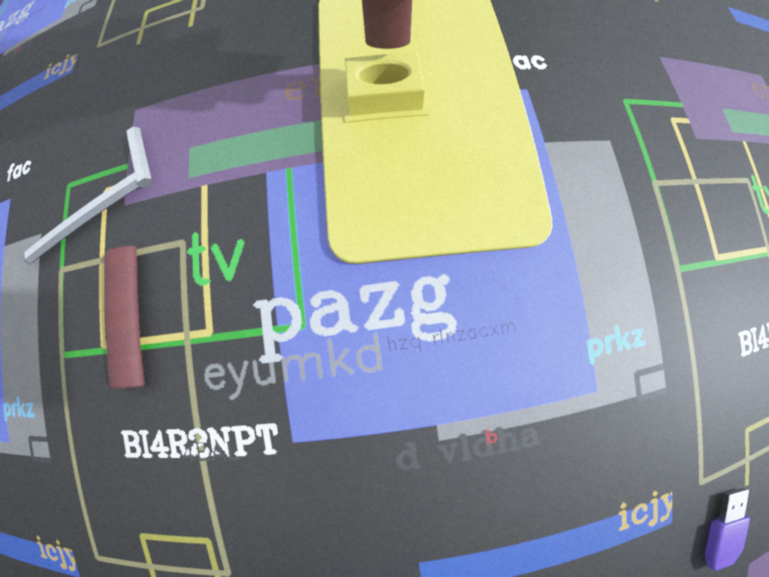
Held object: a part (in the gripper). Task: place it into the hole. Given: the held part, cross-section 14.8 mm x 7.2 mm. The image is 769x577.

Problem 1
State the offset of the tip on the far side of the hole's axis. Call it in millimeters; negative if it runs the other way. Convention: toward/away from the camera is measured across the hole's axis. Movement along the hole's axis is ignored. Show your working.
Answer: Tip at x=387, y=42, hole at x=383, y=72
Gap along the axis ≈ 6.2 mm
Pushed straight in, it lands at x=388, y=54
Its miss has a component of 17.5 px farther from the camera
Scale that way ≈ 2.18 px/mm
Offset = 17.5 / 2.18 = 8.0 mm
=> 8.0
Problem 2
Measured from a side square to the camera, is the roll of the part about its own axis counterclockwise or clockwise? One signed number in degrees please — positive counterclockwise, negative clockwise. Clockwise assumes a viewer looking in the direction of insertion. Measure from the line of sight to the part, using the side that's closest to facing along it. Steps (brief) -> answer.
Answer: Across its tip, its midline runs from x=367, y=43 to x=408, y=42
Square to the camera, that would run from x=367, y=43 to x=408, y=42
So it's rolled about 0°
=> 0
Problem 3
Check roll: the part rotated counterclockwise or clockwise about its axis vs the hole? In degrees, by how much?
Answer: clockwise, 5°
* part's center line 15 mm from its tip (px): x=387, y=10
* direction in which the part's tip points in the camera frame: [0.01, 0.17, 0.99]
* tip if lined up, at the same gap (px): x=383, y=60
